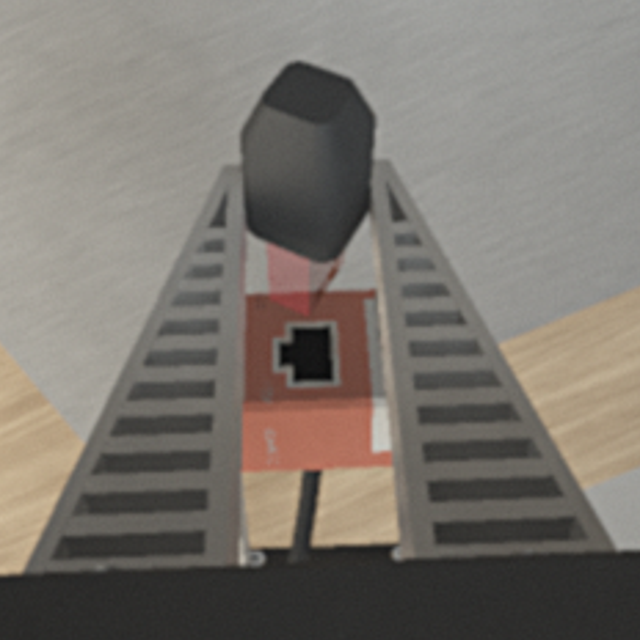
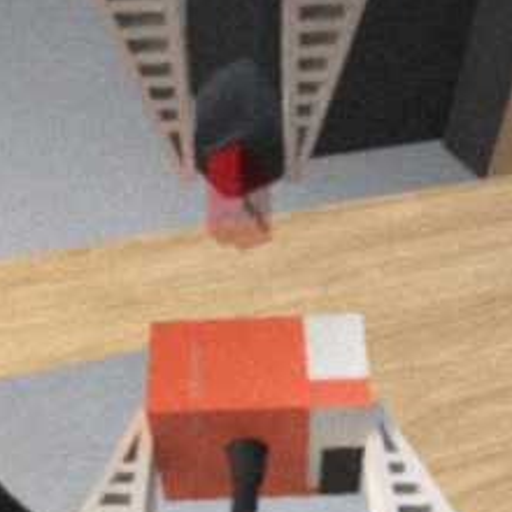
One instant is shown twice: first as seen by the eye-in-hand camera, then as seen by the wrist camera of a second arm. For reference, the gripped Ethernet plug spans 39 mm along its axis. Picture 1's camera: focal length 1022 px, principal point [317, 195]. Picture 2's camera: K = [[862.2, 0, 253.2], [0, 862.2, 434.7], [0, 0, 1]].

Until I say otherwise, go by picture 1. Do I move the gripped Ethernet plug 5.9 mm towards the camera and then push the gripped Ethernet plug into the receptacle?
No. That move goes the wrong way. Tilt the gripped Ethernet plug's tail end 6° away from the camera, pivoting on its leading end. Twist it 30° counterclockwise, as seen from its tail end. Shift the gripped Ethernet plug 5.9 mm away from the camera. Then slide it straight in.
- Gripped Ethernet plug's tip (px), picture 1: [308, 281]
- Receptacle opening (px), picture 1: [312, 353]
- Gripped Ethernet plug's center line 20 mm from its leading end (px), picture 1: [308, 194]
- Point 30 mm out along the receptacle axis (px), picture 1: [307, 229]
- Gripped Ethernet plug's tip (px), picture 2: [239, 229]
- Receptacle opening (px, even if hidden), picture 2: [244, 356]
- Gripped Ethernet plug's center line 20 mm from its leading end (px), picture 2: [240, 149]
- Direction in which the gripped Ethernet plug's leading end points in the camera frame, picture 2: [0.00, 0.88, -0.47]
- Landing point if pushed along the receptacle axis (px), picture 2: [242, 333]
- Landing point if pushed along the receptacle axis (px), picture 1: [311, 381]

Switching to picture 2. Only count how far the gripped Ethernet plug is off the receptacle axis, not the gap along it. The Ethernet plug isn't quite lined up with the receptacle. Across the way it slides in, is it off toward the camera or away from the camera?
toward

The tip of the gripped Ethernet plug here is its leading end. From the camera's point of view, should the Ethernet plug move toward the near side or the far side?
Toward the far side.
